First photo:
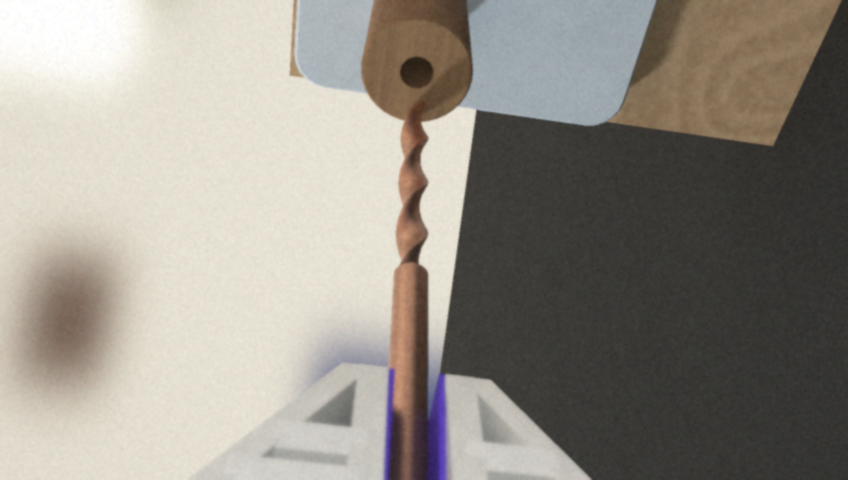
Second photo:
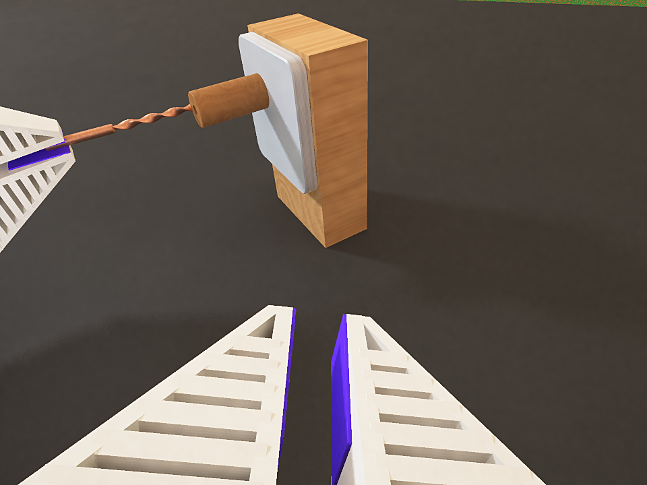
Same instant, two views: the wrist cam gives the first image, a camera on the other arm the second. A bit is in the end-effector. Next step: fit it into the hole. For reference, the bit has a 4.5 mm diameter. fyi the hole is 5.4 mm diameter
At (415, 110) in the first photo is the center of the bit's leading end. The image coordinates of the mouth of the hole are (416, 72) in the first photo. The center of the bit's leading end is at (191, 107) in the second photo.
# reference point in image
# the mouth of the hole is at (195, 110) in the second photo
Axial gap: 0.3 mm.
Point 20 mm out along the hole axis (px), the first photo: (413, 131)
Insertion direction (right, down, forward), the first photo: [0.01, -0.58, 0.81]
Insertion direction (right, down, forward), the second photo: [0.85, -0.39, 0.34]
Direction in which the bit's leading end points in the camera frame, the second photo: [0.90, -0.35, 0.25]
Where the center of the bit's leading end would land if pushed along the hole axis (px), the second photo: (191, 107)
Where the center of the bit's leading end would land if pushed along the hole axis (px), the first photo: (415, 109)
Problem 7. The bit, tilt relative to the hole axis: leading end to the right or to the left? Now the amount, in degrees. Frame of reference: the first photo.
1 deg left
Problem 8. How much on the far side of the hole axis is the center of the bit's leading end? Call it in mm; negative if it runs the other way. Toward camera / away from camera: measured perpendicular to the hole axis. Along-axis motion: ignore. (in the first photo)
+6
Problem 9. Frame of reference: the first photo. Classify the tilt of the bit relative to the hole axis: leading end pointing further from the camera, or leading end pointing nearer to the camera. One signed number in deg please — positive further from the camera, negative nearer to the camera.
-6
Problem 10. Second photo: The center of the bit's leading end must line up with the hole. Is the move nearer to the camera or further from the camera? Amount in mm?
6 mm nearer
